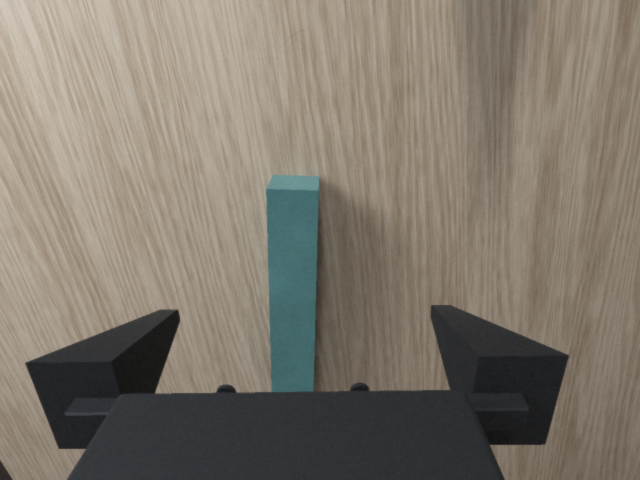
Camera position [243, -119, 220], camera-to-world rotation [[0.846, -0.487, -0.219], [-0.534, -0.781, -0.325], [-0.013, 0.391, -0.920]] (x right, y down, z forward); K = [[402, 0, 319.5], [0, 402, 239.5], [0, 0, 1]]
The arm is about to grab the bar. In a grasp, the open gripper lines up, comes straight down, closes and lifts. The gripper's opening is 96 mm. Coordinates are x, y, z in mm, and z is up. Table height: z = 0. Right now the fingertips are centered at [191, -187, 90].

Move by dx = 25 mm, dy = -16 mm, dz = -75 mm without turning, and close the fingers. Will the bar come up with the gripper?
No.

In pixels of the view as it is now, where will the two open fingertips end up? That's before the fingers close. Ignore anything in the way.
[277, 239] and [452, 235]
